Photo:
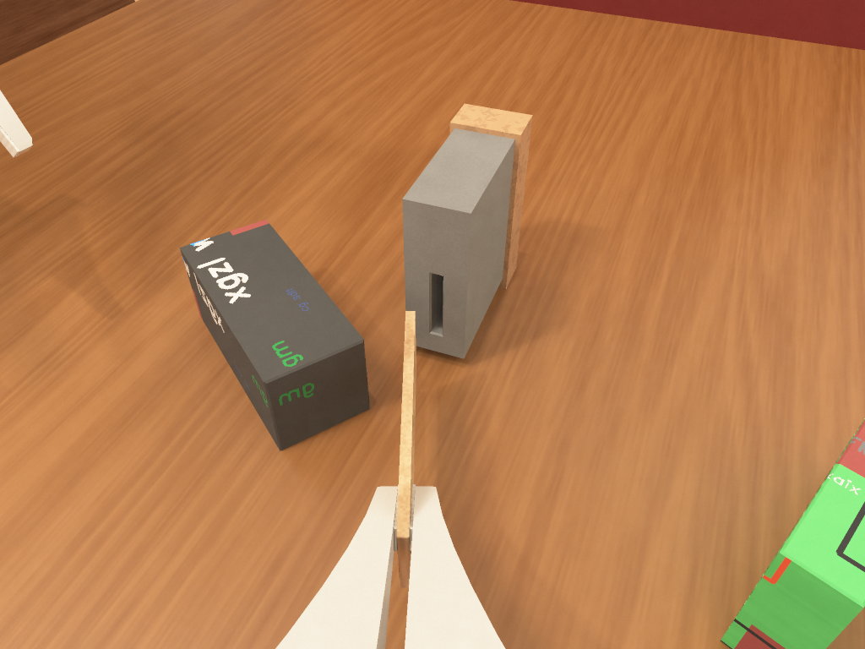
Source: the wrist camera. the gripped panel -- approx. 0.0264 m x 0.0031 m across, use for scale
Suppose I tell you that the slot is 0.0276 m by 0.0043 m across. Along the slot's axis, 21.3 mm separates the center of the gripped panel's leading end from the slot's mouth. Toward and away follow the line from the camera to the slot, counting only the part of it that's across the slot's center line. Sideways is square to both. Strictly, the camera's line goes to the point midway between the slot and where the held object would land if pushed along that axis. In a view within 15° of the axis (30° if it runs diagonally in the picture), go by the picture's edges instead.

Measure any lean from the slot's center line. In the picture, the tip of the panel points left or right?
left

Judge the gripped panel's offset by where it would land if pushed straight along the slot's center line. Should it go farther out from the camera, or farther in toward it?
Farther out from the camera, 1.5 mm.

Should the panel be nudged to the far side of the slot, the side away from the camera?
Yes
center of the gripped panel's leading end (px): (411, 339)
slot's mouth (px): (436, 305)
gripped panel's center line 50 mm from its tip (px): (407, 465)
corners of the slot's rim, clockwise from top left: (430, 274), (442, 277), (441, 335), (430, 332)
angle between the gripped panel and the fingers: 32°
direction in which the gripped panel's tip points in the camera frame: [0.00, -0.69, 0.72]
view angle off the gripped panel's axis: 45°
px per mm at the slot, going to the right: 2.8
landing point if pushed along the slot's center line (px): (433, 300)
